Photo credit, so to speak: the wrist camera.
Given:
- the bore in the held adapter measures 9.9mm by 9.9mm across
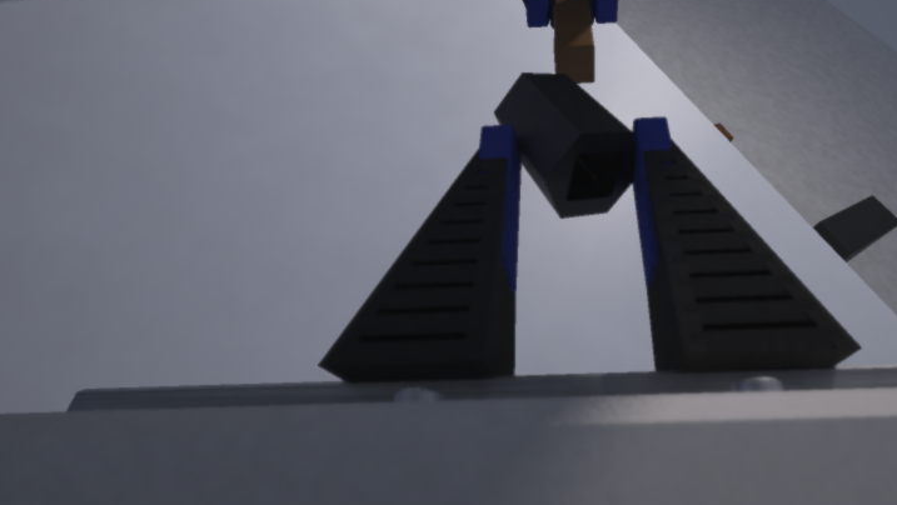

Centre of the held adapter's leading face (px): x=536, y=111
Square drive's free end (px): x=574, y=65
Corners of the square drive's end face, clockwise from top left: x=553, y=47, x=594, y=44, x=595, y=82, x=556, y=84
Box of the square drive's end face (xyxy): [553, 44, 595, 84]
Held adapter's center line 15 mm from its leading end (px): x=566, y=144
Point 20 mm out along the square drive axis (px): x=577, y=108
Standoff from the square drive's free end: 14.8 mm
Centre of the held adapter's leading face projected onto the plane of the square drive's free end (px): x=539, y=79
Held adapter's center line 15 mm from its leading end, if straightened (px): x=534, y=151
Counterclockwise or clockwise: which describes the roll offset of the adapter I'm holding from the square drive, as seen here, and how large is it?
Clockwise, 16°.
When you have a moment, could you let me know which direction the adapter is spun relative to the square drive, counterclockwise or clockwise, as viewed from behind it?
Clockwise
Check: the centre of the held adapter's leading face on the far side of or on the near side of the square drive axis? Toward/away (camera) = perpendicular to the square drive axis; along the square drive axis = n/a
Far side
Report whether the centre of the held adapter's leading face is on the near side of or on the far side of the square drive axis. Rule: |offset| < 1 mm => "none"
Far side
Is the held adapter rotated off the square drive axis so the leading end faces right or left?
Left
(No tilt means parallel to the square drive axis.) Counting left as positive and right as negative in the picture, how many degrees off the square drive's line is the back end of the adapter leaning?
-25°
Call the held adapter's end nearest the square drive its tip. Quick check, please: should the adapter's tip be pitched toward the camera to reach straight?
Yes
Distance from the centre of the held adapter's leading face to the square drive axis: 9.3 mm
